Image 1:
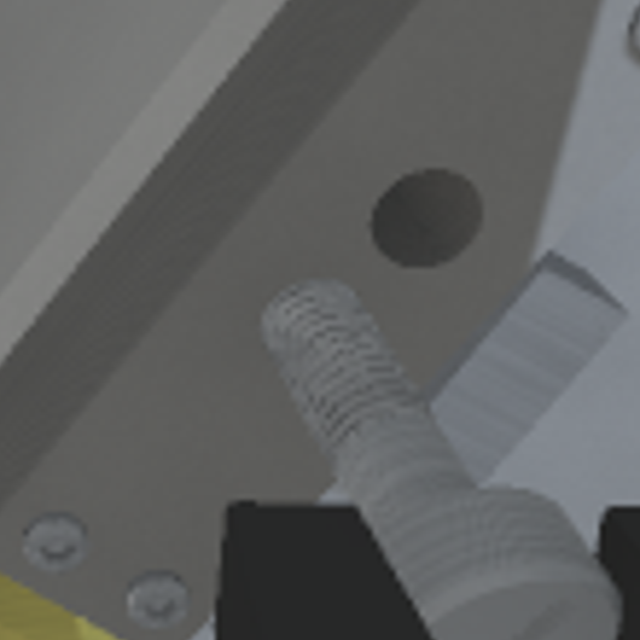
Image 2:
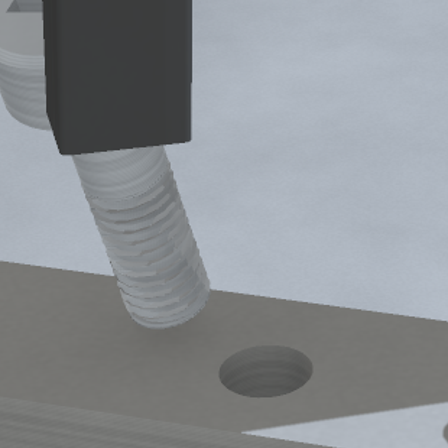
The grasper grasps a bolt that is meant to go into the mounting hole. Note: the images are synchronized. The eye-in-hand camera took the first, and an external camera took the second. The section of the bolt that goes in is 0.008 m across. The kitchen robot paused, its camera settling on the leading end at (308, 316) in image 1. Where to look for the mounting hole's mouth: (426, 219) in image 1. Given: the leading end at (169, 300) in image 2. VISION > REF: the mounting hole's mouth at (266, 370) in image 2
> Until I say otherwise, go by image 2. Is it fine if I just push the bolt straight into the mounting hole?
No. Tilt the bolt's back end 11° to the right and 10° further from the camera, pivoting on its leading end. Shift the bolt 8.2 mm to the right and 7.7 mm nearer to the camera. Then push it straight in.
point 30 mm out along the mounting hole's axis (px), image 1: (581, 409)
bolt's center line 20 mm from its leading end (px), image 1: (415, 498)
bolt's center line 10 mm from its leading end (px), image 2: (141, 219)
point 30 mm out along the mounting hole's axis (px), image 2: (250, 66)
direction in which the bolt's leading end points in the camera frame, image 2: [0.18, 0.81, 0.55]
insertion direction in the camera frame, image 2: [0.01, 0.93, 0.38]
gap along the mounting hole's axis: 3.3 mm
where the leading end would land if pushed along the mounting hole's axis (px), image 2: (172, 331)
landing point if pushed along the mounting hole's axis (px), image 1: (297, 297)
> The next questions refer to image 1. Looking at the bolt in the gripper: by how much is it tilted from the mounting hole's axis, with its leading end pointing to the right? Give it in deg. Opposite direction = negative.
-9
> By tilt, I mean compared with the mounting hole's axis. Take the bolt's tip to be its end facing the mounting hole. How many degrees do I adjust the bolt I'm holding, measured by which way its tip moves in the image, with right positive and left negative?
9°
